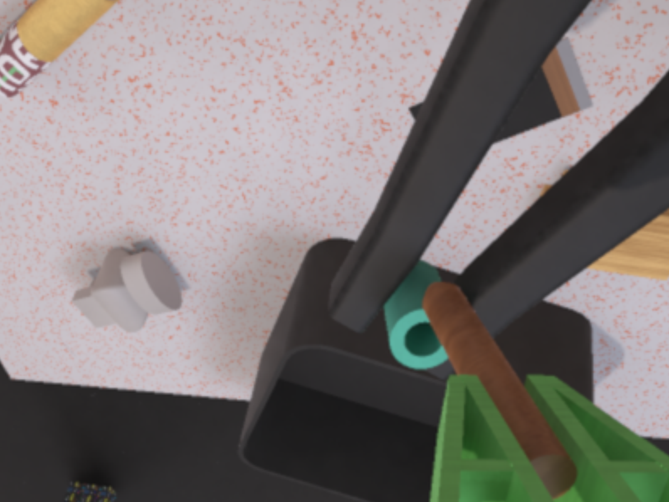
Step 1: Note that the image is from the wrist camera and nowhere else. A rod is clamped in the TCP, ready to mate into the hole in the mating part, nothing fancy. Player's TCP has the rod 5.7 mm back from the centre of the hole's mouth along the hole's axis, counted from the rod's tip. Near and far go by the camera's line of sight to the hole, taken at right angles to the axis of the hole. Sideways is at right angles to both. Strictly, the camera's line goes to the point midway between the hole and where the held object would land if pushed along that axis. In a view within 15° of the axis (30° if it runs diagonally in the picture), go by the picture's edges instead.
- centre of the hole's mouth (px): (423, 339)
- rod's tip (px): (437, 292)
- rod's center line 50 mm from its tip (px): (527, 445)
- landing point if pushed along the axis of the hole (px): (433, 280)
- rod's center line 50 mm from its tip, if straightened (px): (484, 445)
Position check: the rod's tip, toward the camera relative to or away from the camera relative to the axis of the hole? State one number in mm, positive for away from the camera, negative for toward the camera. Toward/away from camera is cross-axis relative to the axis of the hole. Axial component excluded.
-11.4
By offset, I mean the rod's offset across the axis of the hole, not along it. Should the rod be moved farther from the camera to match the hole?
Yes
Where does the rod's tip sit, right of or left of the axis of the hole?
right
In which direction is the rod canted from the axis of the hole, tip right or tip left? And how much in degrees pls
left, 6°
